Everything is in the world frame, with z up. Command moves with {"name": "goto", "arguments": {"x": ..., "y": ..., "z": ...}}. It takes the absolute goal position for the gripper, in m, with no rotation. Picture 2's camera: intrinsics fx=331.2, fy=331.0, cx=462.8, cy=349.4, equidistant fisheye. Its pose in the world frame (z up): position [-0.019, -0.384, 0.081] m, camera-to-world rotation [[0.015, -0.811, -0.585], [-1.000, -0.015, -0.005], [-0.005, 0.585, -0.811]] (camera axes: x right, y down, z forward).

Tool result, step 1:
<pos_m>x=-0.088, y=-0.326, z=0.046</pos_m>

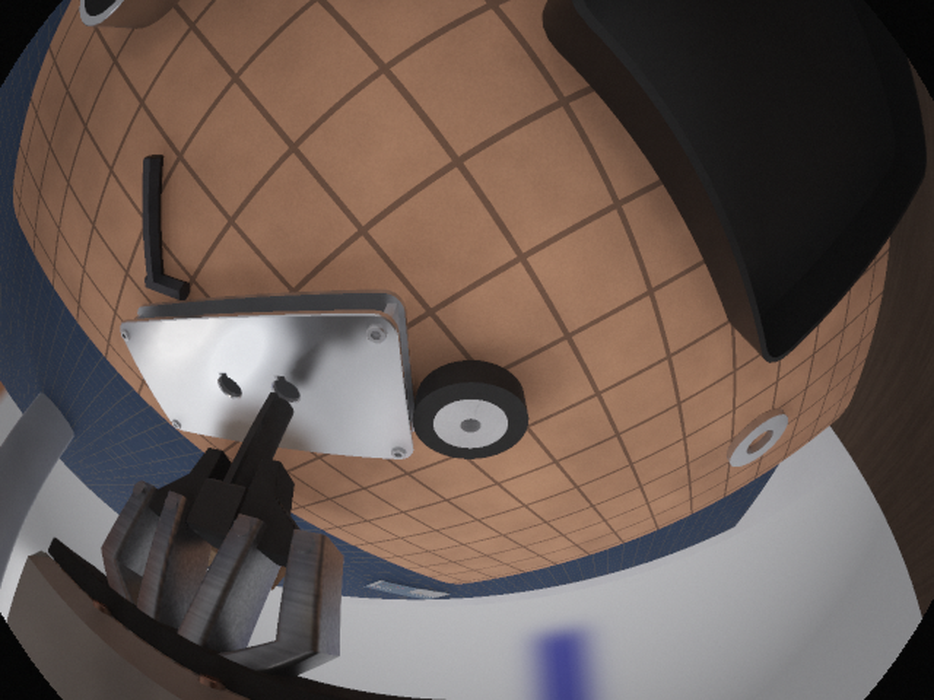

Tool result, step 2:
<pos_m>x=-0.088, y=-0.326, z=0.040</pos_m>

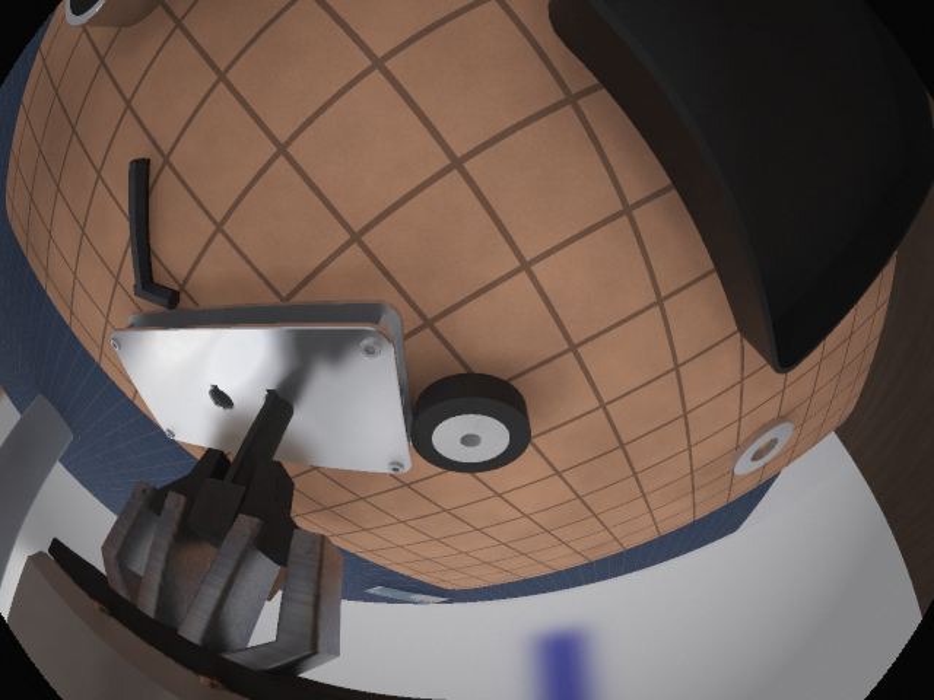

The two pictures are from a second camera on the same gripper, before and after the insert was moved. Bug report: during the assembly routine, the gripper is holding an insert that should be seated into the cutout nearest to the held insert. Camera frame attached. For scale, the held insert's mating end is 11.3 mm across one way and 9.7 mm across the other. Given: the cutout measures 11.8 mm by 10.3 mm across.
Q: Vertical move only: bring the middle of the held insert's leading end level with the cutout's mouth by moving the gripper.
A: {"name": "goto", "arguments": {"x": -0.088, "y": -0.326, "z": 0.039}}

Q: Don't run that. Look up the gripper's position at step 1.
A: x=-0.088, y=-0.326, z=0.046
